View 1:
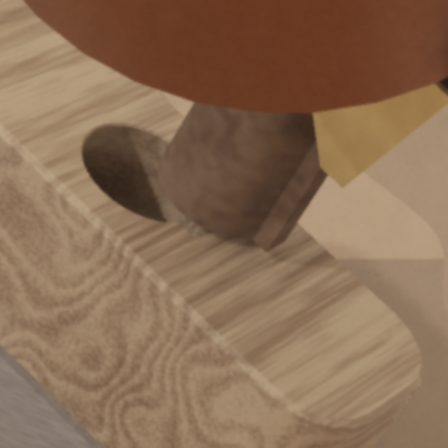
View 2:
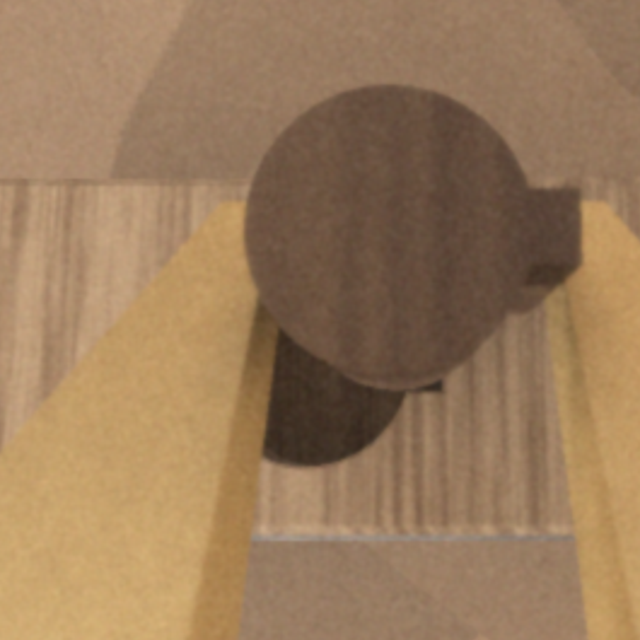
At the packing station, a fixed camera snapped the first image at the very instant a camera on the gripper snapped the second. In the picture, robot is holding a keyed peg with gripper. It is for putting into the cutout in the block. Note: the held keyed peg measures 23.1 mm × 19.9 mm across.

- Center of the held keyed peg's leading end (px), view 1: (216, 190)
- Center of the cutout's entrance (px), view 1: (145, 172)
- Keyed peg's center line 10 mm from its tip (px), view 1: (243, 146)
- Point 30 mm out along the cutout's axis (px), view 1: (229, 29)
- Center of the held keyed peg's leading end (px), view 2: (397, 288)
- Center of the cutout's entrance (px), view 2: (307, 358)
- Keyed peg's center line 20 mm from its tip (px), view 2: (394, 268)
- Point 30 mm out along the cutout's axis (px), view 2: (276, 330)
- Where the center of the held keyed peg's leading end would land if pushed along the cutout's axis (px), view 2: (397, 291)
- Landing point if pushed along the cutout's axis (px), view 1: (211, 198)
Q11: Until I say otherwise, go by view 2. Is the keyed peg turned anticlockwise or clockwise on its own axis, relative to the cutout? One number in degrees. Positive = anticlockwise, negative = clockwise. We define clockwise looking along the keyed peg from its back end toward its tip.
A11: 0
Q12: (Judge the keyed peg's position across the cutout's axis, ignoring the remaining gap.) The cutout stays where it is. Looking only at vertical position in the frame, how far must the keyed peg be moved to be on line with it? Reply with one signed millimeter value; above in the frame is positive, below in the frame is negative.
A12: -7 mm
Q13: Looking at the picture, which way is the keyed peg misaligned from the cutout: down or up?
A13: Up
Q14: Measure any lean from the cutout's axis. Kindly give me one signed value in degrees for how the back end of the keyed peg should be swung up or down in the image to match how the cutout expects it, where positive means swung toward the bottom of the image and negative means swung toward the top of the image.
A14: -2°
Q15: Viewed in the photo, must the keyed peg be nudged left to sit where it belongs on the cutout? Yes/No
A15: Yes
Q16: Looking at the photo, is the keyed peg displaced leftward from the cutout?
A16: No
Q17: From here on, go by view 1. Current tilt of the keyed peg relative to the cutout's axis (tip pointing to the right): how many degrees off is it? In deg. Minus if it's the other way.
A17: 0
